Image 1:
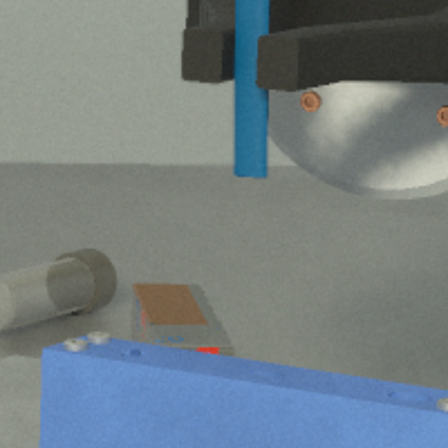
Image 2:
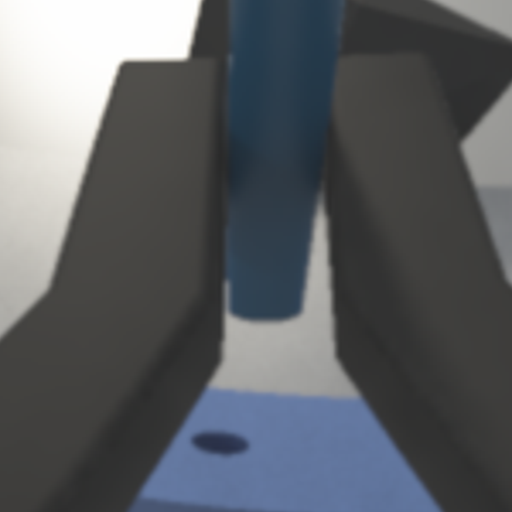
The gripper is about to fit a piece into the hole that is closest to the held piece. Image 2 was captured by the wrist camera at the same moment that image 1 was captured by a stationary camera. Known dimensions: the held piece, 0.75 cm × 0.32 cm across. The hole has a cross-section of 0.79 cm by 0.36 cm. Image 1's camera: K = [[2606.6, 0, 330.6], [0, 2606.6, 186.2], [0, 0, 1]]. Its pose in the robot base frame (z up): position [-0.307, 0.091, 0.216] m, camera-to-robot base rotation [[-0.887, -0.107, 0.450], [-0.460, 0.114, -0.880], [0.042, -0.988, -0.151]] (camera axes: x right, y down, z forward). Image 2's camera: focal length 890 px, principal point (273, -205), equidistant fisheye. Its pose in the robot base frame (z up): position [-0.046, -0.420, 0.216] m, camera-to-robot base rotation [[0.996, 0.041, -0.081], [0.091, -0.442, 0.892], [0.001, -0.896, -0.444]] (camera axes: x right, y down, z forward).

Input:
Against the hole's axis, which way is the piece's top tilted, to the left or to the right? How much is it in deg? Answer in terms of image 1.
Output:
left, 2°
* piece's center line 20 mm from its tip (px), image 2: (273, 195)
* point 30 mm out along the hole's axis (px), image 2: (207, 345)
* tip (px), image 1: (250, 176)
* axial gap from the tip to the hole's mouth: 40.5 mm
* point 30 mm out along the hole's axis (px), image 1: (273, 231)
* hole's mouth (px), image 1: (267, 374)
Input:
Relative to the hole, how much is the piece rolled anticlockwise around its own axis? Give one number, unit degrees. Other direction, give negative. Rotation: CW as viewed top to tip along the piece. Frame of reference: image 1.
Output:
+6
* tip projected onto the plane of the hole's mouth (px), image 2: (266, 452)
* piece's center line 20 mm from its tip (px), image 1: (251, 79)
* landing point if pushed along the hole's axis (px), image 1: (243, 369)
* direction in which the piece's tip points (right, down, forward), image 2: [-0.04, 0.88, 0.47]
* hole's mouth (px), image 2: (220, 443)
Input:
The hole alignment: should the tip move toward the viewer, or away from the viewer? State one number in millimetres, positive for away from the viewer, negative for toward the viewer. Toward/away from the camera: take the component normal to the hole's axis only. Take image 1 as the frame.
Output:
-3.8
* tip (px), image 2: (264, 310)
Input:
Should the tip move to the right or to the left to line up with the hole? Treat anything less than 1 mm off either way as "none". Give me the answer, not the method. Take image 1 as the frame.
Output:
right
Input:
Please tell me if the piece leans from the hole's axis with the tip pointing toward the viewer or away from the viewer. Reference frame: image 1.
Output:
toward
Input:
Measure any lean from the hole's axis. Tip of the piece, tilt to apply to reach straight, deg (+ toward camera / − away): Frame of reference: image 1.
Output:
-2°
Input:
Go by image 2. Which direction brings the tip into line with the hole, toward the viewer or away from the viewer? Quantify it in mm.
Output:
away, 1.9 mm
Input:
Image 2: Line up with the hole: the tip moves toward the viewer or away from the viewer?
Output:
away
